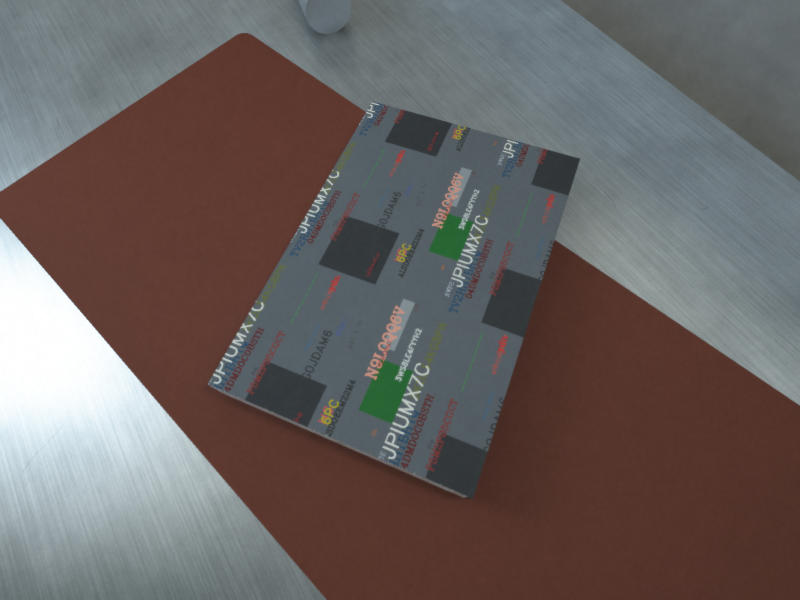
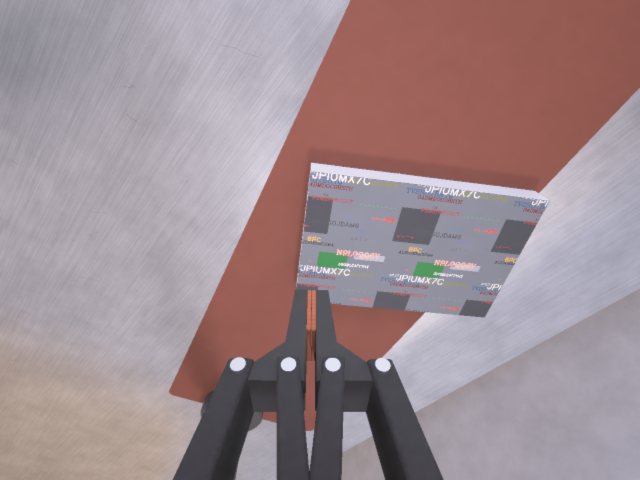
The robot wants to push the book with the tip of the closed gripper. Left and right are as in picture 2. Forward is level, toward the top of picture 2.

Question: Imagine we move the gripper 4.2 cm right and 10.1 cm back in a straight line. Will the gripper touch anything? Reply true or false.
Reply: false
